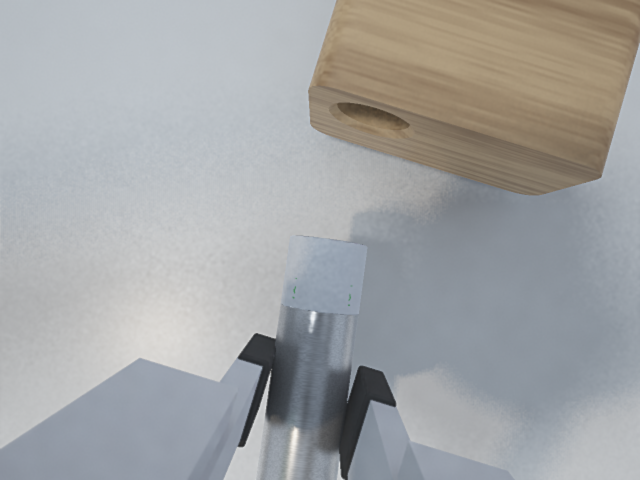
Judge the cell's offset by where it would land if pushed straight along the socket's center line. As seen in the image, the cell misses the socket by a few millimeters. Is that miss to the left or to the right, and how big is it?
To the left, 1.6 mm
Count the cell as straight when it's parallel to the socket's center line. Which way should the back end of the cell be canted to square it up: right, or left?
It should be canted left.
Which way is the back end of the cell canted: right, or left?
It's canted right.
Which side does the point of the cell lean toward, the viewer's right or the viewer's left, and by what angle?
The viewer's left, 9°
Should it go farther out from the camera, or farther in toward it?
Farther out from the camera, 11.0 mm.
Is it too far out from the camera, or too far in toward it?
Too far in toward the camera, 11.0 mm.
